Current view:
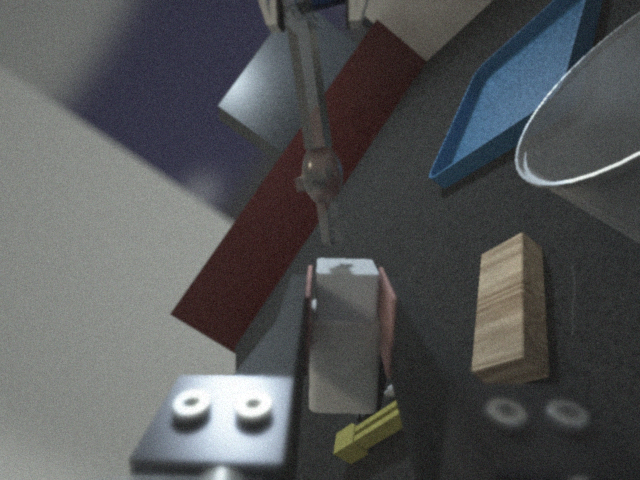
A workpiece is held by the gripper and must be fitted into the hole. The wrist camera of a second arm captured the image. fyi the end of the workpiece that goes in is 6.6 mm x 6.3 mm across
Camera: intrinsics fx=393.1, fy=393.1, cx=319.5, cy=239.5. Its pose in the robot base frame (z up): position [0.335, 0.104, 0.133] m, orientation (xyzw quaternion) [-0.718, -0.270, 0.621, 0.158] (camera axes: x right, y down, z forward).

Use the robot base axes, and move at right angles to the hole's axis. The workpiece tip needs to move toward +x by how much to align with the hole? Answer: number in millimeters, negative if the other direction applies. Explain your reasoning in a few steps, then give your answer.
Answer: Move to the right ≈ 4.6 mm, along [0.14, 0.56, -0.82]
Move further from the camera ≈ -3.7 mm, along [-0.99, 0.08, -0.11]
x: 4.6 × 0.14 + -3.7 × -0.99 = 4.3 mm
Answer: 4.3
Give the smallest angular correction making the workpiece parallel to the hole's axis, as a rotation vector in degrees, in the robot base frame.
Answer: [-10, 0, 0]
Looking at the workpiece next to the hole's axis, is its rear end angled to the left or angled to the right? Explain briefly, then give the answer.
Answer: Leading end at [332, 242]
50 mm back along its center line: [309, 81]
If it were straight, that would be at [337, 80]
The difference has a component of 27.6 px to the left
At about 3.32 px/mm, that's 27.6 / 3.32 = 8.3 mm
Its rear end leans asin(8.3 / 50) = 10° that way, so its leading end points to the right
Answer: Left
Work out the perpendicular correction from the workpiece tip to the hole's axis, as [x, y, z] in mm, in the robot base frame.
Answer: [4.3, 2.3, -3.3]
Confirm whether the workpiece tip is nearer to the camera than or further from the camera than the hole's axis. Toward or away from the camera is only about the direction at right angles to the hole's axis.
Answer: Further
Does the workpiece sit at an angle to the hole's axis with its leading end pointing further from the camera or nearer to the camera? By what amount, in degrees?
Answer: 1 deg further
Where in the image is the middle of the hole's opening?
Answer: [346, 265]
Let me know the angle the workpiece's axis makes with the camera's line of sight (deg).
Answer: 78
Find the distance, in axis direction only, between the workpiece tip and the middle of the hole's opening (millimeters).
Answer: 6.6
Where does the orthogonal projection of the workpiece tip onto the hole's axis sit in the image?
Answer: [346, 245]
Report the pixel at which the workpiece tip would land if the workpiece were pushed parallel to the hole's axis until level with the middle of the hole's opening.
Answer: [332, 262]
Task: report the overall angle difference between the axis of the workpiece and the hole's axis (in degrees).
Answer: 10
